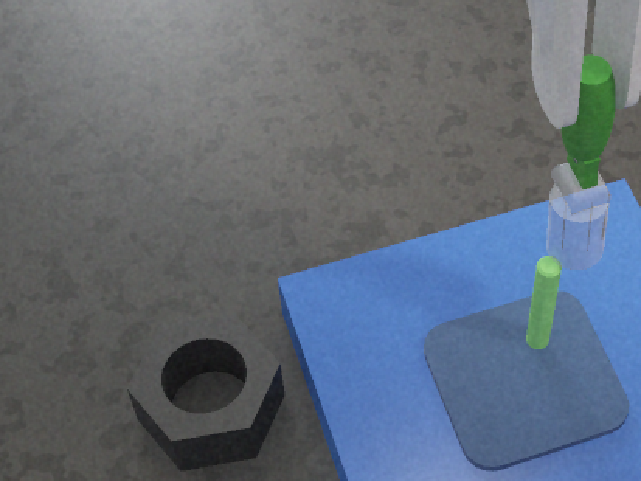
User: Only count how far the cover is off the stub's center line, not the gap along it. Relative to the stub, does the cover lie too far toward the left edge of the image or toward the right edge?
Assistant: It lies too far toward the right edge.
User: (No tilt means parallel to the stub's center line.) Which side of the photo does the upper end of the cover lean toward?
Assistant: The left.
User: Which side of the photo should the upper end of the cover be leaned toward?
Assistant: The right.
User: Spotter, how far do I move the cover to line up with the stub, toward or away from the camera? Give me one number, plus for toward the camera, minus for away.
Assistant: +7 mm
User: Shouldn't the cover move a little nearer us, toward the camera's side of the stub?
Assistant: Yes
